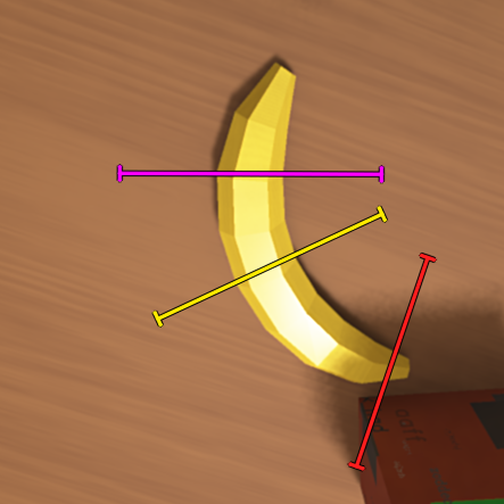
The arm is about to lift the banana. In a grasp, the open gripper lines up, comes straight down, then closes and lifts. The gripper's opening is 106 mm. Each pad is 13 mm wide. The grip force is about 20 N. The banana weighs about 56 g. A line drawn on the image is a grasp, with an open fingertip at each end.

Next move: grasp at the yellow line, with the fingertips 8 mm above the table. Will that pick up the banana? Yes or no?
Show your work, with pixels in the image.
Open fingertips: (157, 318) and (382, 214)
Way in: clear.
The fingers overlap it by 16 mm from their tips.
Width at the pads: 28 mm
Once gripped, the pads press on it about 5° from head-on.
Weight: about 56 g
Center of mass: (286, 262), 9 mm horizontally from the middle of where it's gripped
The pads can hold that.
Answer: Yes
